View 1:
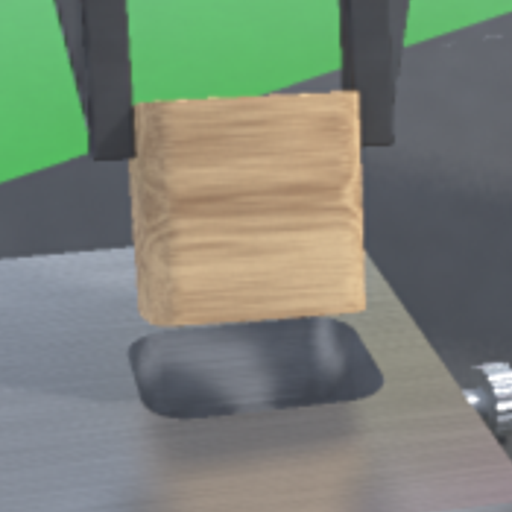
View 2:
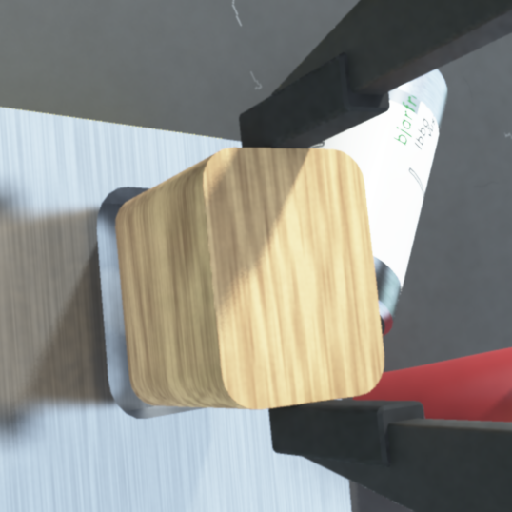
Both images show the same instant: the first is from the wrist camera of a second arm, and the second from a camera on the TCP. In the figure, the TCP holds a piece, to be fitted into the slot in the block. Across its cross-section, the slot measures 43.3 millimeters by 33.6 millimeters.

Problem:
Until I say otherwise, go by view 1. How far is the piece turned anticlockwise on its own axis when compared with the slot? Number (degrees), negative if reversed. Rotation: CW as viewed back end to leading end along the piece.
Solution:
0
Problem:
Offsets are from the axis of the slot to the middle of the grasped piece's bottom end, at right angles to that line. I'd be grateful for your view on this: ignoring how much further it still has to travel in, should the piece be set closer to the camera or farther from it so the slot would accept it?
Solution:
closer
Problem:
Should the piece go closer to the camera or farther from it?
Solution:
Closer
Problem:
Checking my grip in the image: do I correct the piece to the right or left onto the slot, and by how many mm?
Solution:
Right, 0.7 mm
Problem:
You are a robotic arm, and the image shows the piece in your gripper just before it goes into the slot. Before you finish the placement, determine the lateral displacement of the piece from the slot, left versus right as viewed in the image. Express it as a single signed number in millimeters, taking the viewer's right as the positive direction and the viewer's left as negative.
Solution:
-0.7 mm
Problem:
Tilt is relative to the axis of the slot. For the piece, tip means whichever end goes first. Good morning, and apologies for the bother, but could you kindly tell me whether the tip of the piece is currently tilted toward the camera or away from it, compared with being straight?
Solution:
Toward
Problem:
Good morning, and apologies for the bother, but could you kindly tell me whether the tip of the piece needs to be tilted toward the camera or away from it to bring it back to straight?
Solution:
Away
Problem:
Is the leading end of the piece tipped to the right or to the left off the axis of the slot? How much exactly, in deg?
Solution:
right, 2°
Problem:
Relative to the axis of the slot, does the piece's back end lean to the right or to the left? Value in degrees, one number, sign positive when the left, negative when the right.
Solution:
2
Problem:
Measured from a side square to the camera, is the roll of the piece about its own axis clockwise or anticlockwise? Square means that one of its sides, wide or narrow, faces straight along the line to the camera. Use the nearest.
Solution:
anticlockwise
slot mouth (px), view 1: (253, 364)
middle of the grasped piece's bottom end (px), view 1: (249, 311)
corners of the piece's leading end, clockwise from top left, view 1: (134, 311), (331, 297), (373, 311), (155, 327)
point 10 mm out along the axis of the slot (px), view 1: (252, 314)
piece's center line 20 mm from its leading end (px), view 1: (243, 198)
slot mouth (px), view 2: (171, 300)
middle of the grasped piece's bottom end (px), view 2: (194, 297)
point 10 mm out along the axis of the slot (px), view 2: (207, 296)
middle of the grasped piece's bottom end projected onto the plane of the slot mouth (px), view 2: (160, 301)
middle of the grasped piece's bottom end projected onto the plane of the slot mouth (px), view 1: (249, 357)
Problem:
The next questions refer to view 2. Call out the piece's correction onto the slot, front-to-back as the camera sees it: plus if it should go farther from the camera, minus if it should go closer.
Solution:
+2.9 mm
